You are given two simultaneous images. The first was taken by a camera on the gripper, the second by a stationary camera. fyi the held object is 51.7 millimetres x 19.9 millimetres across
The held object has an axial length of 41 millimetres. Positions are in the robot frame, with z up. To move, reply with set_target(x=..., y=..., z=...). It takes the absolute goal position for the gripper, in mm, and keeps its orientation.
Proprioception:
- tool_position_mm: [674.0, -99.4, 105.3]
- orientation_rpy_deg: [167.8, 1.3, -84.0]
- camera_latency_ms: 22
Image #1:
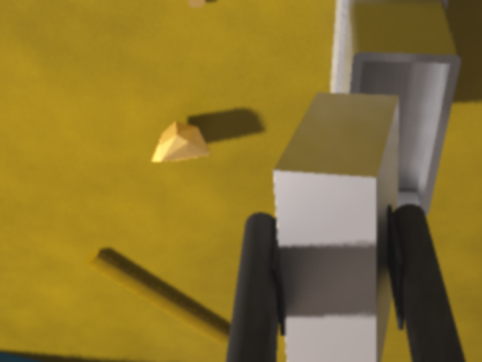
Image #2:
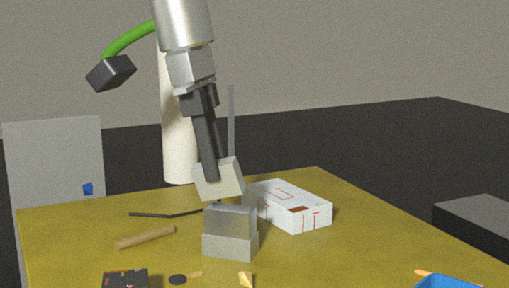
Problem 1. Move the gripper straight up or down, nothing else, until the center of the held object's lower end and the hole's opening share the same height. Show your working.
Now at [674.0, -99.4, 105.3]
Move by [0.0, 0.0, -21.7]
x: 674.0 + 0.0 = 674.0
y: -99.4 + 0.0 = -99.4
z: 105.3 - 21.7 = 83.6
Answer: set_target(x=674.0, y=-99.4, z=83.6)

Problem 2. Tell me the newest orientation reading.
[167.8, 1.3, -84.0]
